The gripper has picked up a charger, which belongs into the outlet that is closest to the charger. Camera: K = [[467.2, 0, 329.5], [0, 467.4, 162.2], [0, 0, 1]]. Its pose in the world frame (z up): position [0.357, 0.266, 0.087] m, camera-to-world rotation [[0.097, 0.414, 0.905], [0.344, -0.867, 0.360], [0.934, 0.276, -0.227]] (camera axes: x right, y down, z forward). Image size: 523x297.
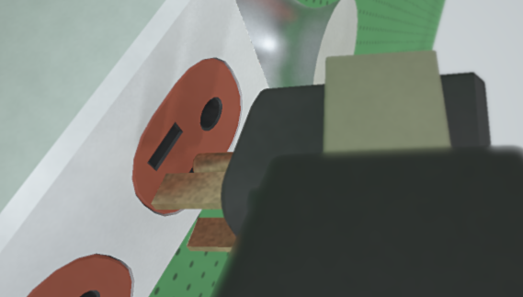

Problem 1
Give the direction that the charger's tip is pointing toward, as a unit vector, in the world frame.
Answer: [0.16, -0.26, -0.95]
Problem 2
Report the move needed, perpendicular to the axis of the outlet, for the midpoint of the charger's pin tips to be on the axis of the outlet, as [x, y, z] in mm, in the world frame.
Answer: [-1.0, 9.1, 1.0]
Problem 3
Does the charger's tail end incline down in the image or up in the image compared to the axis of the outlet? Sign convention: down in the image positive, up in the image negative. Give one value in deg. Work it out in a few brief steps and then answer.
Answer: Tip at (187, 190)
10 mm back along its center line: (237, 189)
If it were straight, that would be at (233, 212)
The difference has a component of 22.4 px up in the image
At about 5.78 px/mm, that's 22.4 / 5.78 = 3.9 mm
Its tail end leans asin(3.9 / 10) = 23° that way, so its tip points down in the image
=> -23
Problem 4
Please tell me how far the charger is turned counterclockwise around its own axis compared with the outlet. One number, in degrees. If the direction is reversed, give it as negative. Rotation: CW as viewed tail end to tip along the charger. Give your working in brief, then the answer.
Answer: Across its tip, its midline runs from (170, 228) to (202, 156)
Matched to the outlet, that would run from (176, 234) to (196, 150)
So it's rolled about 15° clockwise
=> -15
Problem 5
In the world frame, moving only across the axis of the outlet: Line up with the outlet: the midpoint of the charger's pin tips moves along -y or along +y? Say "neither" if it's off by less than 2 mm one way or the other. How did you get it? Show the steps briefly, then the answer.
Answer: Move down in the image ≈ -9.1 mm, along [0.22, -0.97, -0.10]
Move farther from the camera ≈ 1.0 mm, along [0.97, 0.22, 0.02]
y: -9.1 × -0.97 + 1.0 × 0.22 = 9.0 mm
=> +y
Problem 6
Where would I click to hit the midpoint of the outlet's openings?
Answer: (195, 139)
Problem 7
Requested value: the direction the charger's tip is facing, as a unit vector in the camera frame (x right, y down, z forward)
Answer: [-0.96, 0.03, 0.27]
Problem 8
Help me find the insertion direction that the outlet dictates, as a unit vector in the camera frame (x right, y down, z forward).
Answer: [-0.89, -0.37, 0.26]
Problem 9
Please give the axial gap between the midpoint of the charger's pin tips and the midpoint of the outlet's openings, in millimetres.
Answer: 3.8 mm
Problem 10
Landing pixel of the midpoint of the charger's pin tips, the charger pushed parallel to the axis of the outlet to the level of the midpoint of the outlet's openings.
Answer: (170, 182)
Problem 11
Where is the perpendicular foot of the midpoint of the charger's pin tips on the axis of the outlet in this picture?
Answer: (211, 146)
